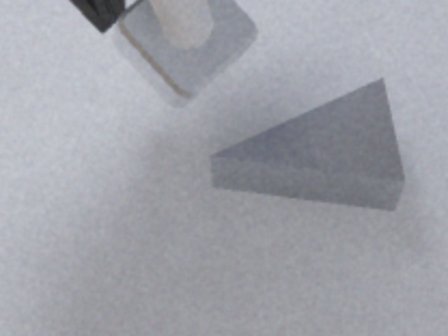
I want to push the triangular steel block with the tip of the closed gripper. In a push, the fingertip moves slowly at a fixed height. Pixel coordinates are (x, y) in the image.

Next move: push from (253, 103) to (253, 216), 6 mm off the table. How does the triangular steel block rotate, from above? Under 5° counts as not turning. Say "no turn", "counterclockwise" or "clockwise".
counterclockwise
